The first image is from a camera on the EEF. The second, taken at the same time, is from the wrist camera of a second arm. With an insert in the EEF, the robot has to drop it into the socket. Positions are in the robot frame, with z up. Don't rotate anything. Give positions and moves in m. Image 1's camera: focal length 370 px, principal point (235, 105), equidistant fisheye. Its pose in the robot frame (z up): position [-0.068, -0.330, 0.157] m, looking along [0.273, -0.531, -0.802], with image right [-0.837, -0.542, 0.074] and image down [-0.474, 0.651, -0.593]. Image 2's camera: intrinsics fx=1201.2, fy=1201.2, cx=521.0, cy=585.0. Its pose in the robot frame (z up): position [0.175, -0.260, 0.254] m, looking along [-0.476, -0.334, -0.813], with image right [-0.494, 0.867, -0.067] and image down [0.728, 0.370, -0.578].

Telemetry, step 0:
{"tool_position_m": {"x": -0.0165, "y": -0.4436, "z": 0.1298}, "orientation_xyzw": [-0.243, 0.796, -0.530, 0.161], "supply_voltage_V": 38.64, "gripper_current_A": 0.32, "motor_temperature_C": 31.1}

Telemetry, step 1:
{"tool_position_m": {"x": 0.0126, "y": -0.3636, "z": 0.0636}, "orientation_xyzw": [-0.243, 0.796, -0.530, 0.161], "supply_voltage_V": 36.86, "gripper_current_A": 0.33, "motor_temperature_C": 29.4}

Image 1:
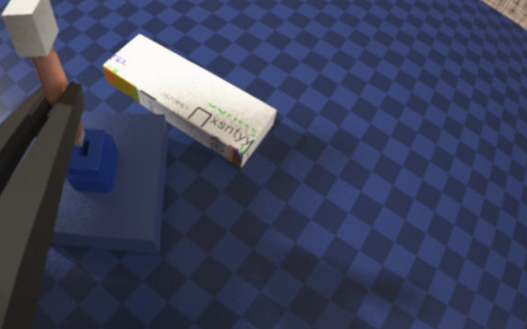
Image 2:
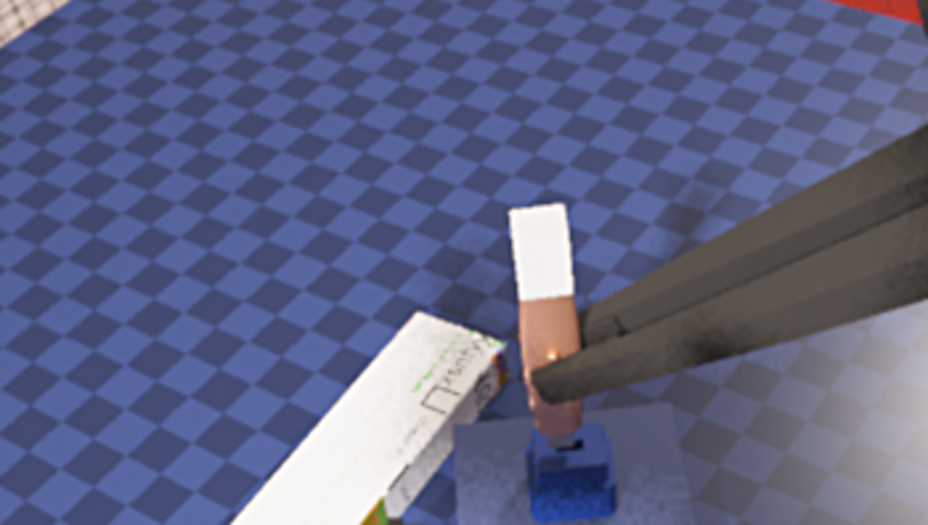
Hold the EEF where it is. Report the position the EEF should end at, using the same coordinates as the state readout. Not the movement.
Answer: {"x": 0.0126, "y": -0.3636, "z": 0.0636}
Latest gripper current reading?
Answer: 0.33 A
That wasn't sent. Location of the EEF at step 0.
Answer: {"x": -0.0165, "y": -0.4436, "z": 0.1298}
